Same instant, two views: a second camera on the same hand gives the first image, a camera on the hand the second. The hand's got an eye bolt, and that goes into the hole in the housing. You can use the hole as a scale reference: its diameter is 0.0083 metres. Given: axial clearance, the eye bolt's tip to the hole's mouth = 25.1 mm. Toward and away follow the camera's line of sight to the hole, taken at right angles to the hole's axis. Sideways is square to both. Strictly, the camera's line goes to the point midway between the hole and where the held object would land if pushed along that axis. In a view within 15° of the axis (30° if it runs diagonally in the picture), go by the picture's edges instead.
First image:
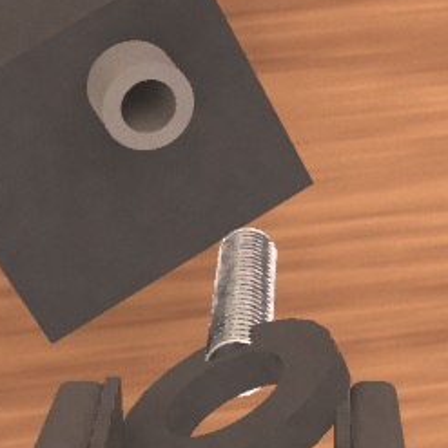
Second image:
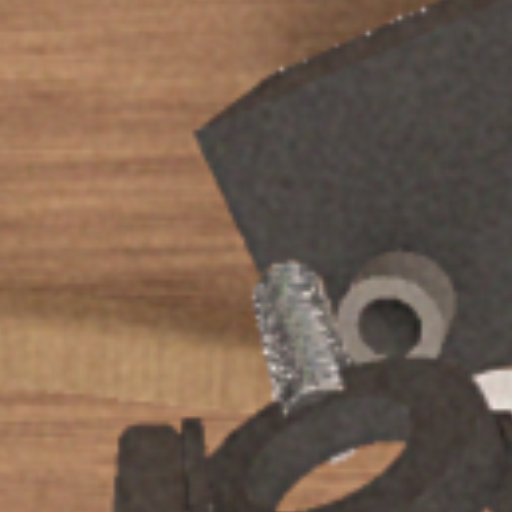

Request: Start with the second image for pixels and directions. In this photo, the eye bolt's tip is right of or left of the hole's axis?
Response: Left
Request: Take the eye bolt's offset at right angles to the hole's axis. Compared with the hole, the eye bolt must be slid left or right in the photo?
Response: Right
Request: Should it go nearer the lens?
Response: No
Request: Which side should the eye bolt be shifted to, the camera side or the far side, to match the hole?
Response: The far side, 8 mm.
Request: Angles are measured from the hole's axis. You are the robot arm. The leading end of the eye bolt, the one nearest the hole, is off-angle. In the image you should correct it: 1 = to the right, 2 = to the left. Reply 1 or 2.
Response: 1
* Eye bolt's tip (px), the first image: (248, 252)
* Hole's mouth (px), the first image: (148, 106)
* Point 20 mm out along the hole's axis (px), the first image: (186, 157)
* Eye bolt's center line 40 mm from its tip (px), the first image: (233, 411)
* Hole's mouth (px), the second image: (389, 327)
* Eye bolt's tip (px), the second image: (288, 294)
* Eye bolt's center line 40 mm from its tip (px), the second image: (340, 477)
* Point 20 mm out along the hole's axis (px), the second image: (357, 391)
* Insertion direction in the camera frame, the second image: [0.33, -0.25, 0.91]
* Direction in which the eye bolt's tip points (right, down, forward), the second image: [-0.01, -0.28, 0.96]
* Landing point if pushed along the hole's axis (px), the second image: (338, 225)
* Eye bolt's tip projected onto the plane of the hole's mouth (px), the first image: (196, 181)
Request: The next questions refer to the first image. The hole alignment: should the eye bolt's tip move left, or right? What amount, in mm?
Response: Left, 7 mm
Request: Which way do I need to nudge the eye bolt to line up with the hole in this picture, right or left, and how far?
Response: Left, 7 mm
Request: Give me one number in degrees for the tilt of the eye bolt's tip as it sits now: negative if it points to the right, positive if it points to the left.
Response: -20.4°
